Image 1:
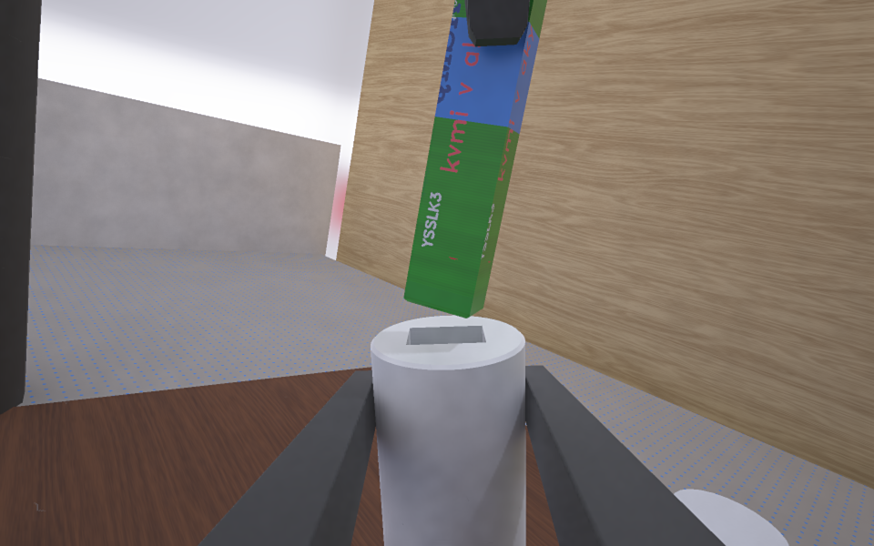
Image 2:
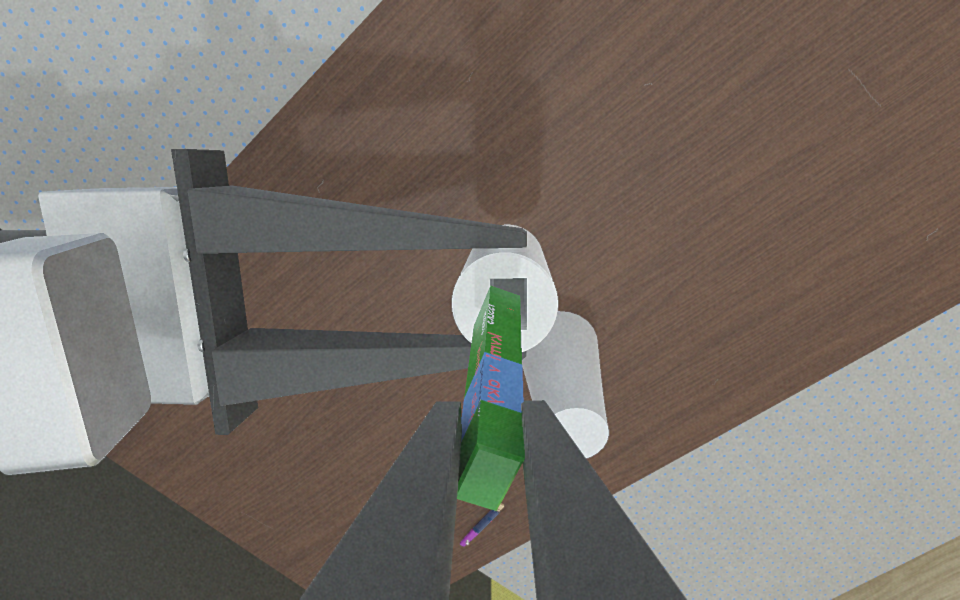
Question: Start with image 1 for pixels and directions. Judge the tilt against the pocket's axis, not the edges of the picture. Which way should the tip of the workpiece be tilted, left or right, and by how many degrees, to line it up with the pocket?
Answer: Right, 12 degrees
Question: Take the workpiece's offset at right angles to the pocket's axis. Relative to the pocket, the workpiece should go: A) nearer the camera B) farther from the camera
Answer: B
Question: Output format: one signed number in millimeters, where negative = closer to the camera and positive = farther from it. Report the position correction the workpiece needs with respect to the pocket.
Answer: 4
